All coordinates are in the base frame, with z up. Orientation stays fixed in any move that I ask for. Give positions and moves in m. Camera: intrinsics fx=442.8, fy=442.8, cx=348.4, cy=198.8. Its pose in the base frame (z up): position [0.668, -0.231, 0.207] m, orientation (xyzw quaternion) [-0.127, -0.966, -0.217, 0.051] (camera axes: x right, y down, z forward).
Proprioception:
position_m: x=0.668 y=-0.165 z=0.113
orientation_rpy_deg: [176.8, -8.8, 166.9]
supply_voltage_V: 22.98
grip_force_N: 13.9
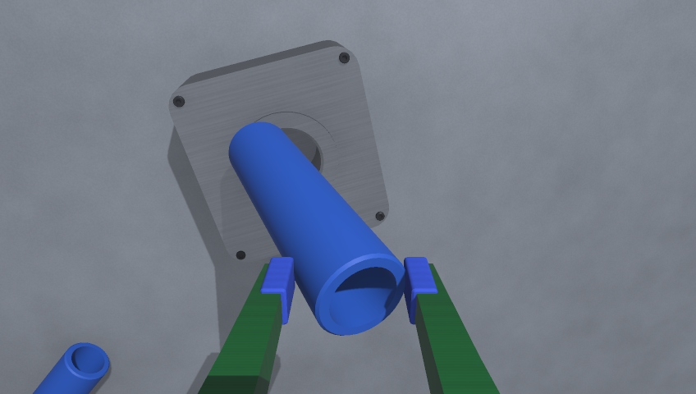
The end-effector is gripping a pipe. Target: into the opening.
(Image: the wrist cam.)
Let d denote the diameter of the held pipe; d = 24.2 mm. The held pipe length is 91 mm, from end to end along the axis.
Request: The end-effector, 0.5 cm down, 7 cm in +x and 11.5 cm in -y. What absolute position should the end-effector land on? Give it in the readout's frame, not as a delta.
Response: x=0.738 y=-0.280 z=0.108
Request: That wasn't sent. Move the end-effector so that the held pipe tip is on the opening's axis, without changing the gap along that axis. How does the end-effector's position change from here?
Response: x=-0.008 y=0.014 z=0.000
